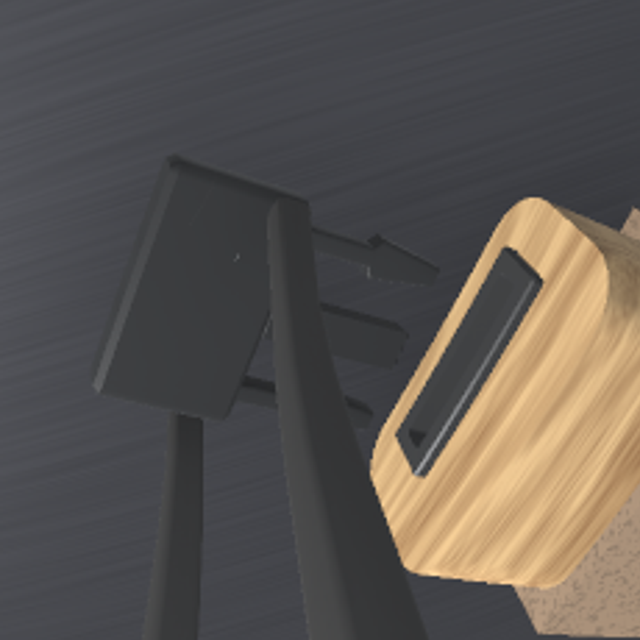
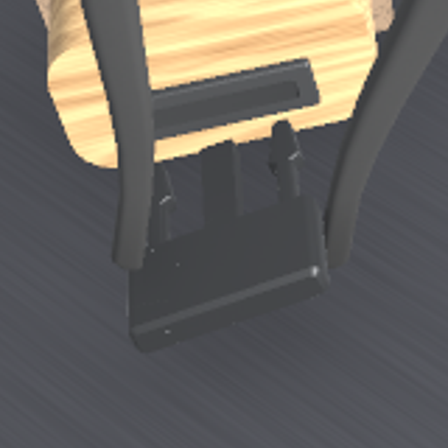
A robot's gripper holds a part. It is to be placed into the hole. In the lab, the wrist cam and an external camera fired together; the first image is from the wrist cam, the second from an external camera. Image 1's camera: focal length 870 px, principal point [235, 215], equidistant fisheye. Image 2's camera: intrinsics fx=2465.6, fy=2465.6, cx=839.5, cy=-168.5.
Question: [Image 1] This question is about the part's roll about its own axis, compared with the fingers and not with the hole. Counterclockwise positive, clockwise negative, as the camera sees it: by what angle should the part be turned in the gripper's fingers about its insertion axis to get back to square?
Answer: -27.4°
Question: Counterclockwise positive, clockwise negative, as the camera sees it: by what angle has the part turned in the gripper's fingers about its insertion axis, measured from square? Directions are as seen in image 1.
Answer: 27.4°
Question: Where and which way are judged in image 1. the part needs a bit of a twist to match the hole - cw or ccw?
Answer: cw
